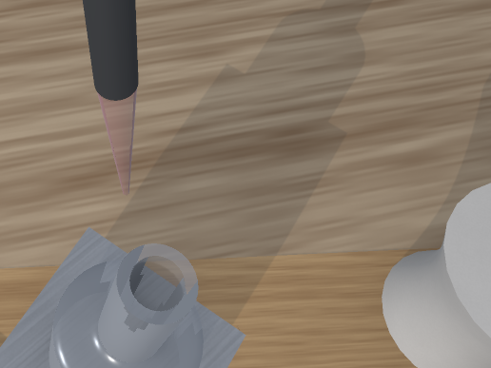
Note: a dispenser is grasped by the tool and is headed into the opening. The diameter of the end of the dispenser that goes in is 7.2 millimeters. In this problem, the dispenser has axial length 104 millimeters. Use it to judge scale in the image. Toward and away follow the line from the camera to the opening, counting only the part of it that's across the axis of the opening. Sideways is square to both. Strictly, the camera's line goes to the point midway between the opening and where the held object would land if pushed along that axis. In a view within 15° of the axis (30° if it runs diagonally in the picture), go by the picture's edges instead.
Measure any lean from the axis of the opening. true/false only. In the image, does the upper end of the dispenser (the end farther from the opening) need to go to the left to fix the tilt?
false

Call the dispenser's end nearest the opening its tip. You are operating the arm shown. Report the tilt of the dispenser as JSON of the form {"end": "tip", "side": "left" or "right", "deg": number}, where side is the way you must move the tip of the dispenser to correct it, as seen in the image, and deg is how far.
{"end": "tip", "side": "left", "deg": 8.6}

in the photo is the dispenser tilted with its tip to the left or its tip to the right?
right

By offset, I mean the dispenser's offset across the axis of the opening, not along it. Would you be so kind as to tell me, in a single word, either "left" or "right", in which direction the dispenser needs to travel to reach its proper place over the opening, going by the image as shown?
right

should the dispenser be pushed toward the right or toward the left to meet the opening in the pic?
toward the right

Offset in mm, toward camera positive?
-12.9 mm

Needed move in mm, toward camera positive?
12.9 mm
